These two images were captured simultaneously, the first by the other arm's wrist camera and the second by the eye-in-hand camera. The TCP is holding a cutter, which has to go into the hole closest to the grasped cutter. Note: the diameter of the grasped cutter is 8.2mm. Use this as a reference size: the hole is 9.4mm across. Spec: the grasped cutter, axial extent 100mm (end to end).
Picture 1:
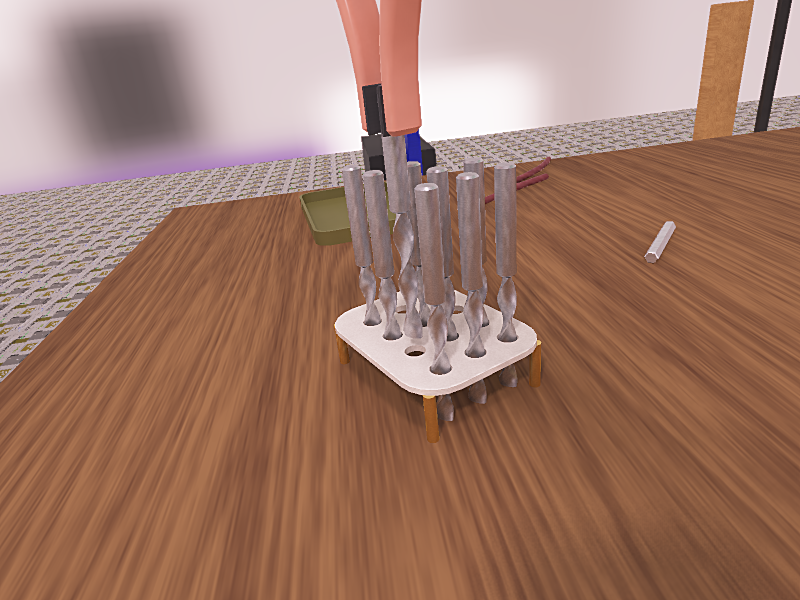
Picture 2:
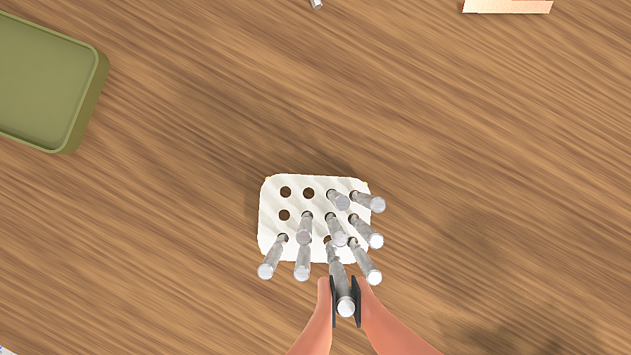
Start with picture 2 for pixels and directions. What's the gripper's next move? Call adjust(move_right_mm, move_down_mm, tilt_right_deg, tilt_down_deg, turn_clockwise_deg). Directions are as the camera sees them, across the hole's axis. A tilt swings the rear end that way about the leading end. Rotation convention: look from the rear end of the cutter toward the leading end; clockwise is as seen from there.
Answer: adjust(0.0, 0.0, 0, 0, 0)
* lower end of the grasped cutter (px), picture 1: [413, 335]
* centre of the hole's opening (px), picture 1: [415, 350]
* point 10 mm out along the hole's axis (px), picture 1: [413, 330]
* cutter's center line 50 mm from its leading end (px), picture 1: [402, 223]
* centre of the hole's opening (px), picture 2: [329, 241]
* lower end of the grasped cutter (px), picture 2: [329, 243]
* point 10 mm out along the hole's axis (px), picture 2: [330, 244]
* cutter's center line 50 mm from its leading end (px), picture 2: [335, 264]
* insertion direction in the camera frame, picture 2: [-0.01, 0.01, 1.00]
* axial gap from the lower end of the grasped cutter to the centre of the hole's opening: 7.4 mm
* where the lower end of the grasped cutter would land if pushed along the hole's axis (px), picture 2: [329, 241]
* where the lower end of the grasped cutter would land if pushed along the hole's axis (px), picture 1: [415, 350]
